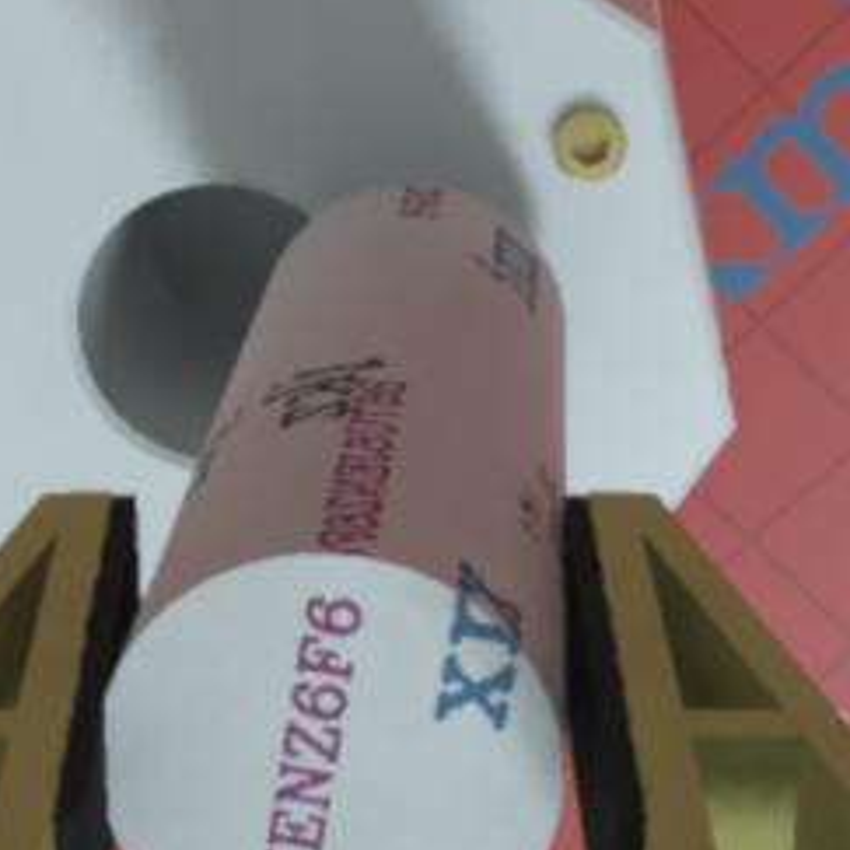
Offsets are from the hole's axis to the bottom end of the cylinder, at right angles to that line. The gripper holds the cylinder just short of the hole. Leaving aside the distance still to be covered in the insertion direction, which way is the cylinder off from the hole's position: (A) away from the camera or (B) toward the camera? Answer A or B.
B

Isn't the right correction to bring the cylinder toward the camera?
No

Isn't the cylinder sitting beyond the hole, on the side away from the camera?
No

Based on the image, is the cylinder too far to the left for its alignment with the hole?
No

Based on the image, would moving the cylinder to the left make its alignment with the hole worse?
No
